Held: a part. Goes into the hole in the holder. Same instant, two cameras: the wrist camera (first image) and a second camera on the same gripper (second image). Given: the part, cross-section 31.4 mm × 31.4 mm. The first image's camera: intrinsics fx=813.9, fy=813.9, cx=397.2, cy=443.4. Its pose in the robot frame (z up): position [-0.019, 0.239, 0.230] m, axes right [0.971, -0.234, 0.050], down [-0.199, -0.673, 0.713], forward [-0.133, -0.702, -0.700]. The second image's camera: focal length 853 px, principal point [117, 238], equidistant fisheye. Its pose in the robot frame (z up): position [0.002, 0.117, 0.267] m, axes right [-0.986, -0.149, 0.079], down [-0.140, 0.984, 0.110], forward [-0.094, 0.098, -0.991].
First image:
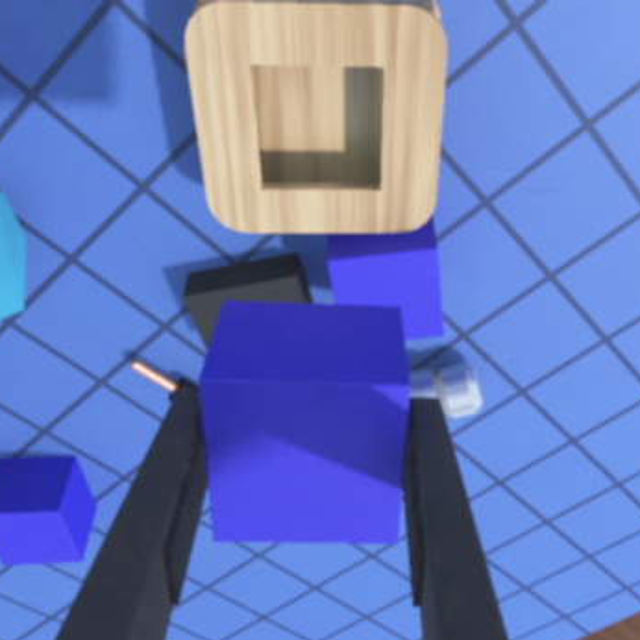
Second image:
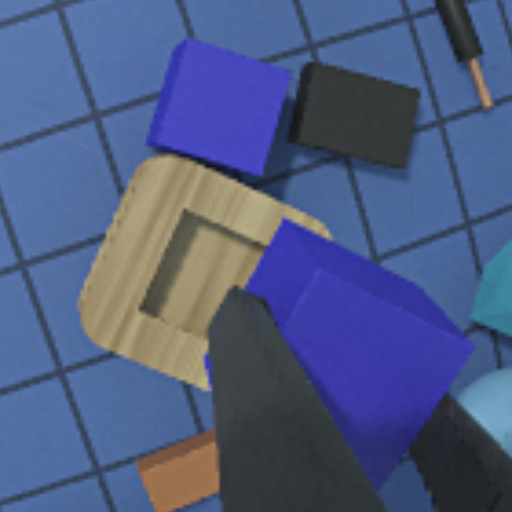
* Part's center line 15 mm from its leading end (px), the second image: [331, 355]
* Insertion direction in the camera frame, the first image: [-0.05, -0.71, 0.70]
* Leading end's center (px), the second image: [313, 322]
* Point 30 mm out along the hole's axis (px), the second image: [232, 300]
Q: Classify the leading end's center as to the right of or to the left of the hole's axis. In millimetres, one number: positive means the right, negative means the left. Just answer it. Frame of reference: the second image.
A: 2.9
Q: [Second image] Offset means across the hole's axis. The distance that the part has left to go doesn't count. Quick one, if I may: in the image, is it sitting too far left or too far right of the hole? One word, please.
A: right
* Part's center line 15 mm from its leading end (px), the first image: [309, 422]
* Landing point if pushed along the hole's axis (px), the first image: [320, 157]
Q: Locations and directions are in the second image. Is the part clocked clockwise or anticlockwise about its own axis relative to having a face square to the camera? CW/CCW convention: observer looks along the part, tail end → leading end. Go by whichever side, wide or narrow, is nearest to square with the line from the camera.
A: Anticlockwise
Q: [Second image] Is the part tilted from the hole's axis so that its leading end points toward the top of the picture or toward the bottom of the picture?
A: Up
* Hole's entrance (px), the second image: [210, 281]
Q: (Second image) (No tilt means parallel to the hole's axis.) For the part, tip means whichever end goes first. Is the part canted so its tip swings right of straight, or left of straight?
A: Right
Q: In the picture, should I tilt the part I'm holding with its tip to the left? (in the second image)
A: Yes
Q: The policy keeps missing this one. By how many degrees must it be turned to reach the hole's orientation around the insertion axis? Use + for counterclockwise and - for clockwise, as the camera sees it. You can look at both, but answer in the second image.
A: 2°
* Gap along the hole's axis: 89.8 mm
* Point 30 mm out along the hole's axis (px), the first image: [317, 188]
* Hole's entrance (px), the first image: [319, 131]
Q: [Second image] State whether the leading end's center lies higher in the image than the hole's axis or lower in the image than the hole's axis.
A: Higher
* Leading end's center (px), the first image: [313, 379]
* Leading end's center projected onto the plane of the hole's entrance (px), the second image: [221, 259]
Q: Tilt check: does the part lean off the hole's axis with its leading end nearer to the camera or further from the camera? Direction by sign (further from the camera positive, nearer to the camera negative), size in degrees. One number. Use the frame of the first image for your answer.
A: 12
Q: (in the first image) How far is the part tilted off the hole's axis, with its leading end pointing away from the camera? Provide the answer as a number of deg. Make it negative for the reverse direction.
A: 12
